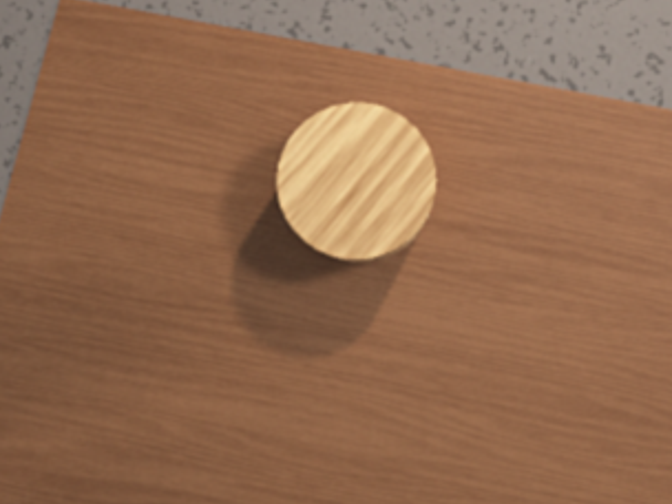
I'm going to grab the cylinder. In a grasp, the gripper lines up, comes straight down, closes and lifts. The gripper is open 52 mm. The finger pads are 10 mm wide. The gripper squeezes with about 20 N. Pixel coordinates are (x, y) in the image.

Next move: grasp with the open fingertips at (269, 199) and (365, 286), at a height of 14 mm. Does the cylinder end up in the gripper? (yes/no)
no
